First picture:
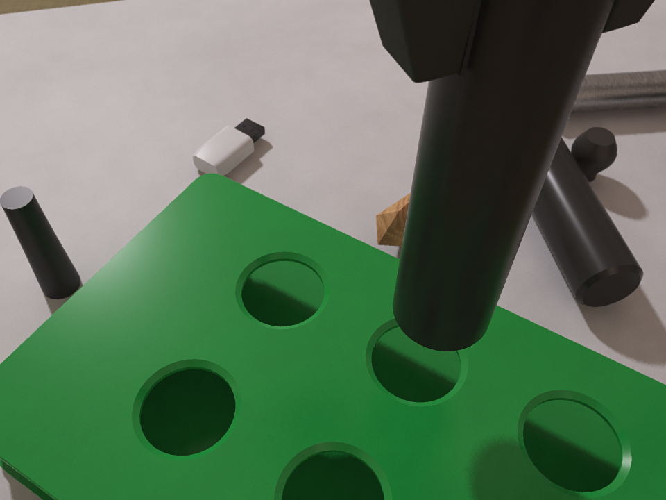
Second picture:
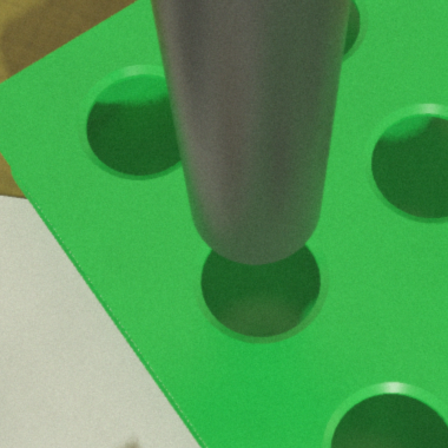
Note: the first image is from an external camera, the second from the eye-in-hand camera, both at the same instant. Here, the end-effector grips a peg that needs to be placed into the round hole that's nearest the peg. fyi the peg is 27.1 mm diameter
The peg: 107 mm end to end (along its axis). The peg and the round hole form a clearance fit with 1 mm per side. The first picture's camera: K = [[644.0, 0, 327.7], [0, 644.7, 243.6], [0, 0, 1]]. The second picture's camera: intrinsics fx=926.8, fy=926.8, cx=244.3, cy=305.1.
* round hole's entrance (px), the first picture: [416, 358]
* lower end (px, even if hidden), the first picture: [440, 312]
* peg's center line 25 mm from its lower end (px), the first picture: [455, 257]
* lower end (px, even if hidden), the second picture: [255, 206]
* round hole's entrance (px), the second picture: [260, 277]
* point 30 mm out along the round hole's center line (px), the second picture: [259, 229]
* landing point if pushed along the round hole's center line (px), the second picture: [257, 261]
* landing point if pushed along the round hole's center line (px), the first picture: [425, 368]

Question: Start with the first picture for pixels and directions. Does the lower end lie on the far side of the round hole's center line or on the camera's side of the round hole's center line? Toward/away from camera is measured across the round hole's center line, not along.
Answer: camera's side

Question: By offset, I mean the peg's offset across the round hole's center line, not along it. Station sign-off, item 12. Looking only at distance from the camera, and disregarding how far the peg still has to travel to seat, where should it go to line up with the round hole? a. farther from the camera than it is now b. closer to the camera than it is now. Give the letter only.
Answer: a
